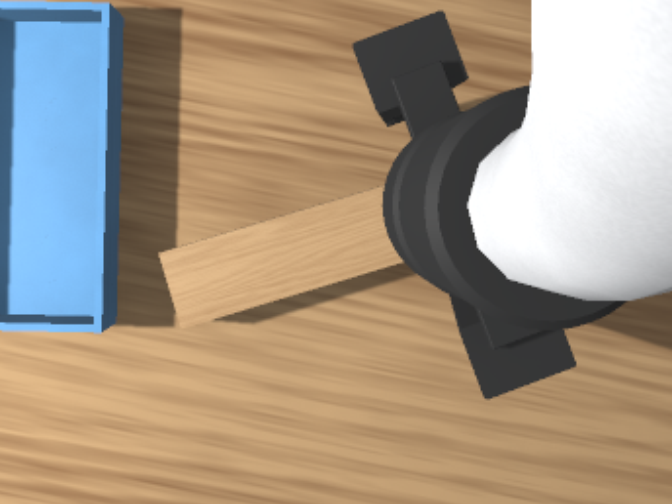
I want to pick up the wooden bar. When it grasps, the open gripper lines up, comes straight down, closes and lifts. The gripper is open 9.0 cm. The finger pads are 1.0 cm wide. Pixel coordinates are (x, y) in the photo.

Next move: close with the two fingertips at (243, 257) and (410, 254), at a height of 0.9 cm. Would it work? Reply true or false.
false
